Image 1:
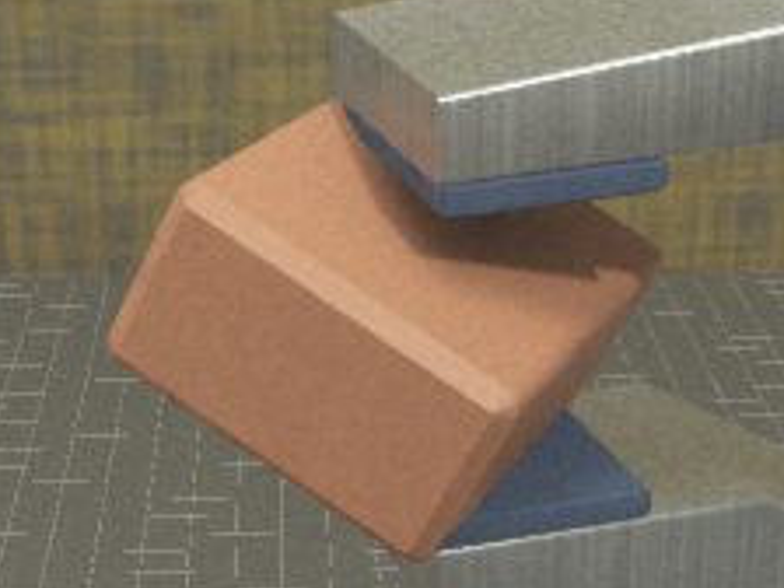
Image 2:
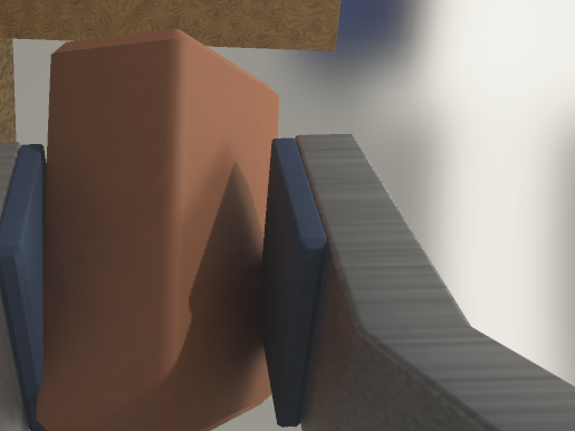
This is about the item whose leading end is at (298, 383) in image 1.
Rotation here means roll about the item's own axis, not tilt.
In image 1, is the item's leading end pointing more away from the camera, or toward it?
Toward
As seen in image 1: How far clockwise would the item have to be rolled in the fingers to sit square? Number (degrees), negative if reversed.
-28
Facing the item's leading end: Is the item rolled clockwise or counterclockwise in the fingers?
Clockwise
